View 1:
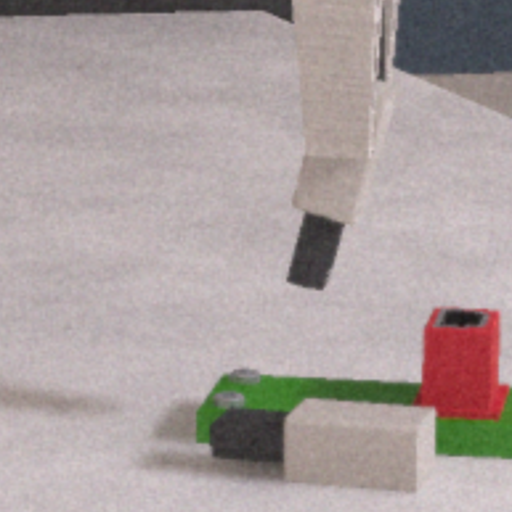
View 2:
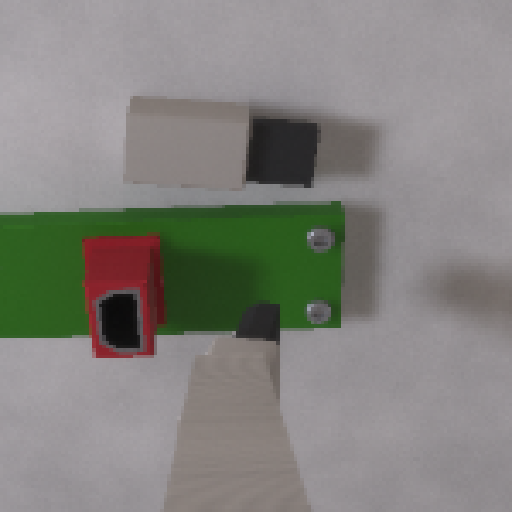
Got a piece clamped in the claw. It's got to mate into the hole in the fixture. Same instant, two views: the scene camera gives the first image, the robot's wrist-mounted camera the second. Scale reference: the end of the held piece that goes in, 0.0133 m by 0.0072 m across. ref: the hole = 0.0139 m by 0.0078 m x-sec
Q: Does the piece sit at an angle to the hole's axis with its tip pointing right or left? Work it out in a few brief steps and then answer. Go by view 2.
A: Tip at [263, 328]
10 mm back along its center line: [253, 356]
If it were straight, that would be at [266, 356]
The difference has a component of 12.8 px left
At about 5.04 px/mm, that's 12.8 / 5.04 = 2.5 mm
Its rear end leans asin(2.5 / 10) = 14° that way, so its tip points right
Answer: Right
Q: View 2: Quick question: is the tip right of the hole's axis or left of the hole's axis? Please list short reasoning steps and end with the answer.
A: Tip at [263, 328], hole at [119, 321]
Gap along the axis ≈ 6.5 mm
Pushed straight in, it lands at [261, 311]
Its miss has a component of 141.7 px right
Scale that way ≈ 4.68 px/mm
Offset = 141.7 / 4.68 = 30.3 mm
Answer: Right
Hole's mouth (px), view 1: [462, 318]
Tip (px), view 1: [308, 280]
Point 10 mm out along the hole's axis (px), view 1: [463, 269]
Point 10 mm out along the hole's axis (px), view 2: [115, 348]
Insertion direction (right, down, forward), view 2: [-0.10, -0.47, 0.88]
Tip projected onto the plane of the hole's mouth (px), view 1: [308, 313]
